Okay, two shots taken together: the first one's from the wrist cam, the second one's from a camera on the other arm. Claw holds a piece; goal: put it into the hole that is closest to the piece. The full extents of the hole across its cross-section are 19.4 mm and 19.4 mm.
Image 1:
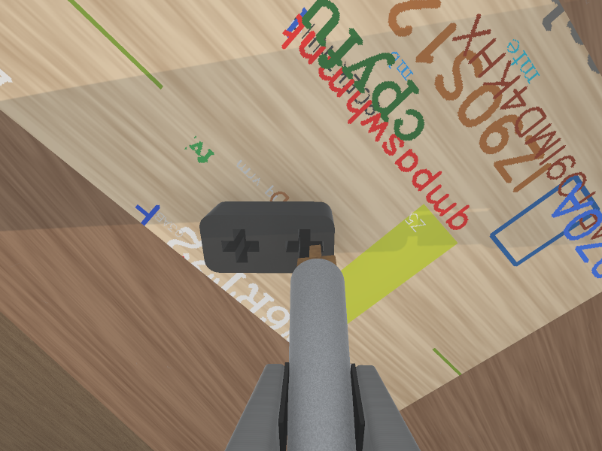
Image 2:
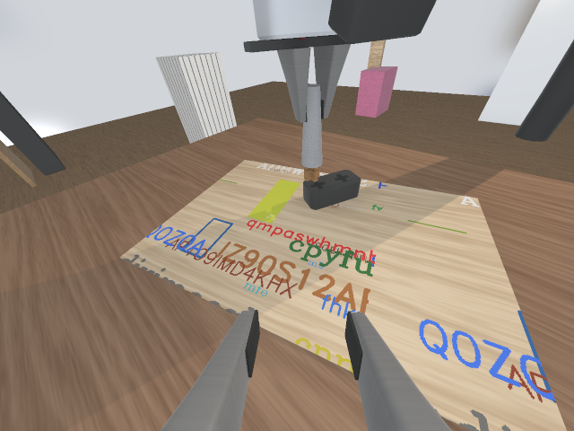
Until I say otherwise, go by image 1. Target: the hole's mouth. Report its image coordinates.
(304, 246)
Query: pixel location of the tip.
(316, 261)
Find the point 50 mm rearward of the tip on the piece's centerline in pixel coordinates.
(318, 334)
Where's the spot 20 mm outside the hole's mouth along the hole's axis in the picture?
(303, 265)
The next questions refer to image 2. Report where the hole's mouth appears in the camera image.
(317, 184)
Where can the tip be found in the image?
(311, 178)
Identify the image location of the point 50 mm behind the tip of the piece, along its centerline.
(312, 136)
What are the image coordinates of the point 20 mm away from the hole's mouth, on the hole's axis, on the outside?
(318, 169)
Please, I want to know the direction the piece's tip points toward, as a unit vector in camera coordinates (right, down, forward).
[0.06, 0.75, 0.65]
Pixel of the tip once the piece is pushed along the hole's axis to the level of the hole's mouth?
(311, 184)
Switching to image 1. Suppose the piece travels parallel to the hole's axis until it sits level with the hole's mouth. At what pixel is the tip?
(316, 253)
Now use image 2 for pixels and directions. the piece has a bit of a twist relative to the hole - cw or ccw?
ccw
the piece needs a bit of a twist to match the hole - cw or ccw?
cw
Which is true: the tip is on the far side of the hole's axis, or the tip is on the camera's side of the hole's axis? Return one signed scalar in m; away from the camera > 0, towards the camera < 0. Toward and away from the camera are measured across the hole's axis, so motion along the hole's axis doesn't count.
0.0004
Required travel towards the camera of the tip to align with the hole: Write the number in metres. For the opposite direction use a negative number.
0.0004
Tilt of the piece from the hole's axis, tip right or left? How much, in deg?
0.0 deg
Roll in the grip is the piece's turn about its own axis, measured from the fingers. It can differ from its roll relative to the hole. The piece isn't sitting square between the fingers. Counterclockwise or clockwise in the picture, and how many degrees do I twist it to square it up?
Clockwise, 5.9°
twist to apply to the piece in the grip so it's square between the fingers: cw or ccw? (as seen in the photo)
cw
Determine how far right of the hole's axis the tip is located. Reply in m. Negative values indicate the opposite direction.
-0.0074
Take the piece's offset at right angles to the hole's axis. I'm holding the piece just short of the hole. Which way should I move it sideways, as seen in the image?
Right.
